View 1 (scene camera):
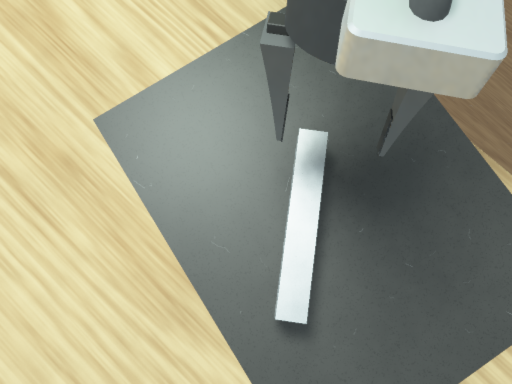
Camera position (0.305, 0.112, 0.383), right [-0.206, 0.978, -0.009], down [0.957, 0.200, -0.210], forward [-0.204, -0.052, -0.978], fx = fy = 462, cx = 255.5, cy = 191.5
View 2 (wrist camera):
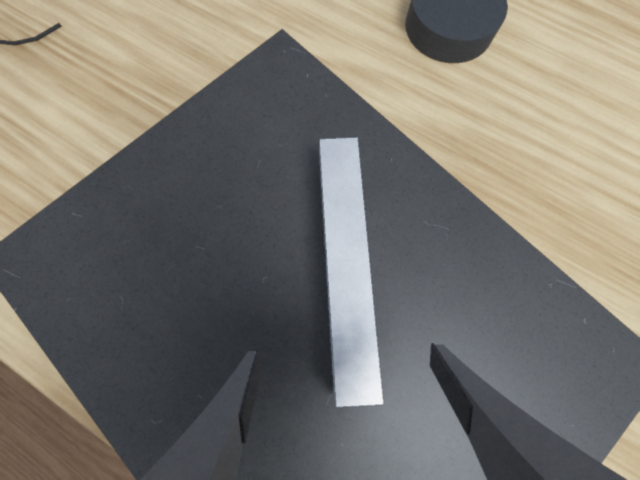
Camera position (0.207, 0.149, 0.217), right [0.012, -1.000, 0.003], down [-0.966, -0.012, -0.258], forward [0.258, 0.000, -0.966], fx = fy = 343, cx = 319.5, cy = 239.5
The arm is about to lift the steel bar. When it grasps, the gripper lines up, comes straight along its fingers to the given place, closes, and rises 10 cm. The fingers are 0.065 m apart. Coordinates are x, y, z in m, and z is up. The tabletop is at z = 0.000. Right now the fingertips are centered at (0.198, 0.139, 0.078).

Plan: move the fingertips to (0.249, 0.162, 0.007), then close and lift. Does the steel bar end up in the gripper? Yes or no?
No

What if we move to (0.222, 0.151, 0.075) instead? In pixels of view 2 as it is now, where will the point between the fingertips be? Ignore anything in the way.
(315, 294)

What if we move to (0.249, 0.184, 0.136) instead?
(185, 162)

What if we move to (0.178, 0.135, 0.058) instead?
(351, 403)

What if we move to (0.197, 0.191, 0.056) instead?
(224, 354)

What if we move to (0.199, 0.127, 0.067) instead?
(372, 353)

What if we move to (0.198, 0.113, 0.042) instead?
(392, 352)

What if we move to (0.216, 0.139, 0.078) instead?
(345, 309)
